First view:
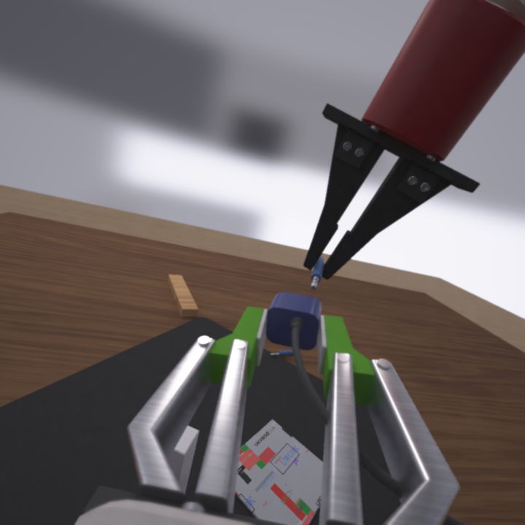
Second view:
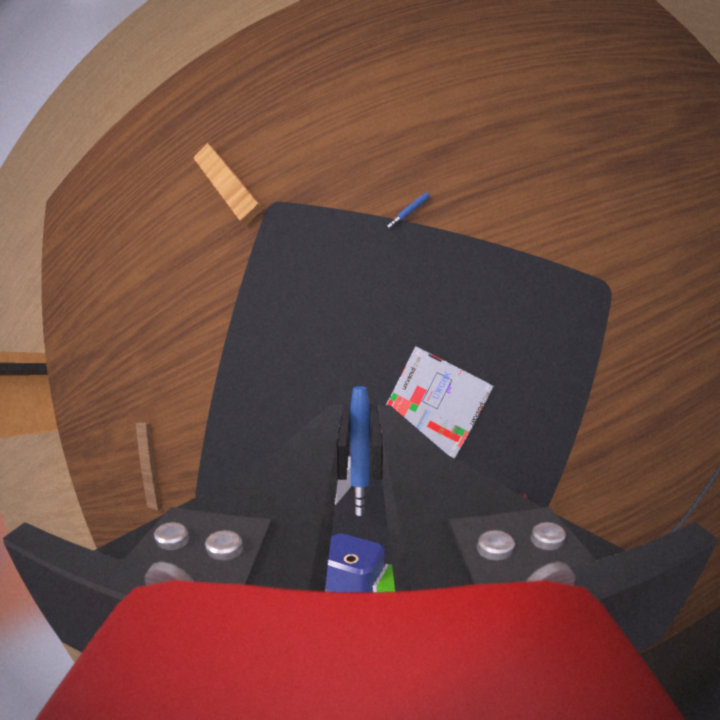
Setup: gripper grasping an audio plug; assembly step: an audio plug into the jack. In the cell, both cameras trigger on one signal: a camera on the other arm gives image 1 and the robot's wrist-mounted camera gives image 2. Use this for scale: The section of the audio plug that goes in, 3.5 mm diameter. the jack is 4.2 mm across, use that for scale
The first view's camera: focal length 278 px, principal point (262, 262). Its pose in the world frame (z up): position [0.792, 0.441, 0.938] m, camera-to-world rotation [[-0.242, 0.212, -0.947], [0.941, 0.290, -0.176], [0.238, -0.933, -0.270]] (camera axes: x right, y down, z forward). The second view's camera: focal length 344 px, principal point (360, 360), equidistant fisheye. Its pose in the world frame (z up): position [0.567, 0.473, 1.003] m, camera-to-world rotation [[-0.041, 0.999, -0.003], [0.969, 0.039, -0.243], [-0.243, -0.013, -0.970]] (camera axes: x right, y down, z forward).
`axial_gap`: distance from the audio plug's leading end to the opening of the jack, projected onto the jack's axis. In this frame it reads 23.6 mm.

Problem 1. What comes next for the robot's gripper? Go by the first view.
Shift the audio plug 4 mm left and 1 mm closer to the camera. Then guide it straight in.
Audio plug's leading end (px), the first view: (313, 287)
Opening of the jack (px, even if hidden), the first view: (302, 303)
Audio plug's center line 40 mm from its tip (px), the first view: (319, 263)
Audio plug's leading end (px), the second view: (360, 514)
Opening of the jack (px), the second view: (351, 558)
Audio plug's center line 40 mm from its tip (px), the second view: (360, 415)
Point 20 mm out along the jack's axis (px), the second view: (350, 521)
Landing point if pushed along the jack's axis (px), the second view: (360, 558)
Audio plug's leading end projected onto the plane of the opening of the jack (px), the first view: (308, 307)
